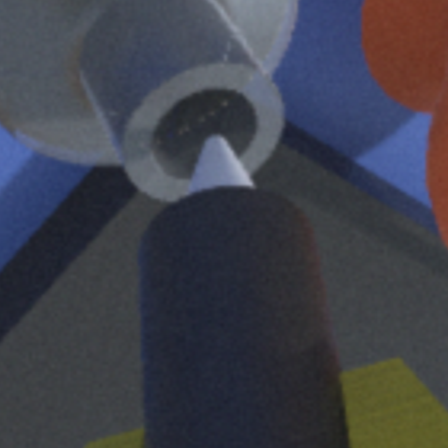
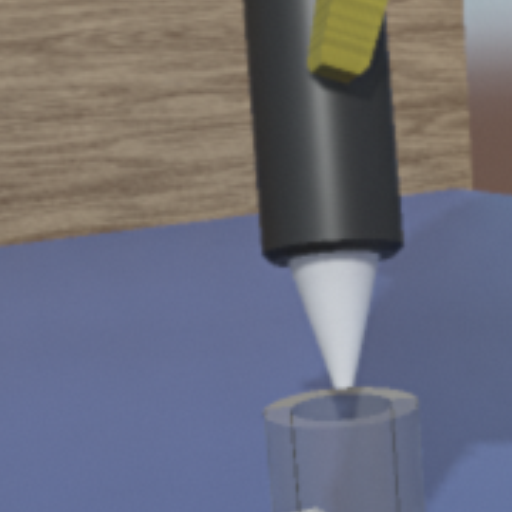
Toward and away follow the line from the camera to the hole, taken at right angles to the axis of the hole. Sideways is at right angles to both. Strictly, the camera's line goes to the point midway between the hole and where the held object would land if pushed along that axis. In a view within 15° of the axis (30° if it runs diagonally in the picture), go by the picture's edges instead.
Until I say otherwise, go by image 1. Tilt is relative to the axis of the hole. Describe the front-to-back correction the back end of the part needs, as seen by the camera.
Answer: Leaning away from the camera
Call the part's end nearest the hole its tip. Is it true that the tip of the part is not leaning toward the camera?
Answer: Yes
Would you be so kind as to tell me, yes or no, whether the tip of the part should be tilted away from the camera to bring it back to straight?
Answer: No
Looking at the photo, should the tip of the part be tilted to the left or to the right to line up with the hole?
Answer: To the left.
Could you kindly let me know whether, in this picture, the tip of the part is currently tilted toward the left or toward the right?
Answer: The tip is tilted toward the right.
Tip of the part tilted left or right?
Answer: Right
